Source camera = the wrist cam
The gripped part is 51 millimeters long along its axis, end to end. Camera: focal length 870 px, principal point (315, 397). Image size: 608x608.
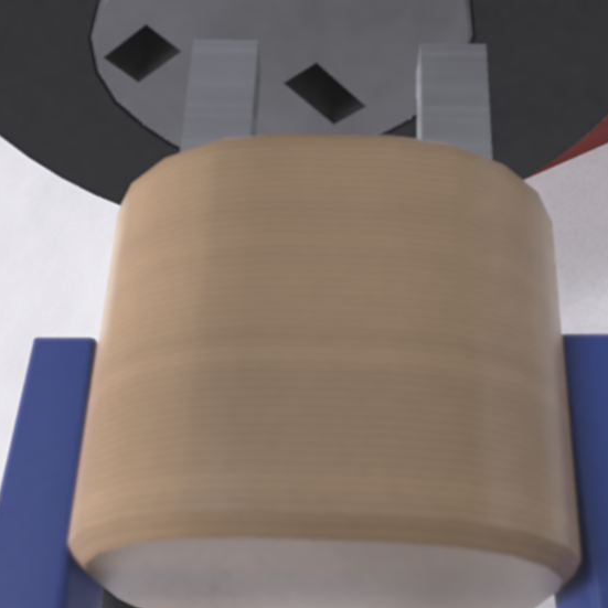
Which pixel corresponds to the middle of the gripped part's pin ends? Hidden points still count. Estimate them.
(337, 119)

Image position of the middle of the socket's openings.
(280, 56)

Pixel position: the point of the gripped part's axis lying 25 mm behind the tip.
(331, 322)

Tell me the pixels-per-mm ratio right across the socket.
9.5

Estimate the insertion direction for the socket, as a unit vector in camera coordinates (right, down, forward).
[0.01, -0.92, 0.39]

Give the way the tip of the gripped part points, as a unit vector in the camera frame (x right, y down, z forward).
[0.04, -0.92, 0.39]

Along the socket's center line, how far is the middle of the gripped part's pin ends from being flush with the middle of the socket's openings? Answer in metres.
0.004 m

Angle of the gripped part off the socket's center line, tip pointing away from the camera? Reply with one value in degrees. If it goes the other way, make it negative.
0

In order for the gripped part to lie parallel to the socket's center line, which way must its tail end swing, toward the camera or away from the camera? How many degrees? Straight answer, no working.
0°

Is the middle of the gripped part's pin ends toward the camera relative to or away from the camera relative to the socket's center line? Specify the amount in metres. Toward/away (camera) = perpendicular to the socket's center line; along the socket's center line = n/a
away, 0.005 m

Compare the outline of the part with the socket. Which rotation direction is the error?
Clockwise

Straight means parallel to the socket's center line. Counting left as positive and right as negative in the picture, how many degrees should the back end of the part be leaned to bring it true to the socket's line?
-2°
